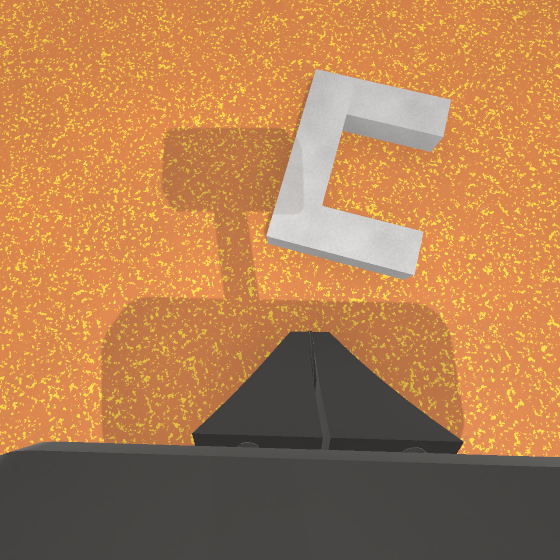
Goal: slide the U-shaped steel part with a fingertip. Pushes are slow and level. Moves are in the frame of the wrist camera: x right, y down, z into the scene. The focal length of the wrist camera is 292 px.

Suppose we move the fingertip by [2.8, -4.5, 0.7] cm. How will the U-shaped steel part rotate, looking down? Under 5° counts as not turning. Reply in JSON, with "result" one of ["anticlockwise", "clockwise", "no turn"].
{"result": "anticlockwise"}

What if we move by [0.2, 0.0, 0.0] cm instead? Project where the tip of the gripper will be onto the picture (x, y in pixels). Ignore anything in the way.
[313, 338]

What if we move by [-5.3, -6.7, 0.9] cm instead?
[186, 179]
